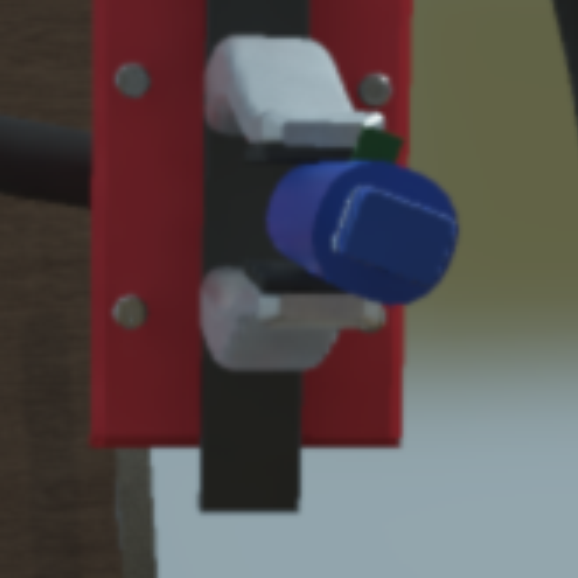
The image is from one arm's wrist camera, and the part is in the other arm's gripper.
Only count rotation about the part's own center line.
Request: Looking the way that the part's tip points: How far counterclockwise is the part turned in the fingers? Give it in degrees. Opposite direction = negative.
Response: 19
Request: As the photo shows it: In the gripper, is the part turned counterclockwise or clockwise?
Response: Clockwise
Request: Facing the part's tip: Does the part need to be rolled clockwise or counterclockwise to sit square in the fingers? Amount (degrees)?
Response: 19 deg counterclockwise
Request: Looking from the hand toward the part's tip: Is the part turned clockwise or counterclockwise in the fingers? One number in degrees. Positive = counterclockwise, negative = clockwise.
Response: 19
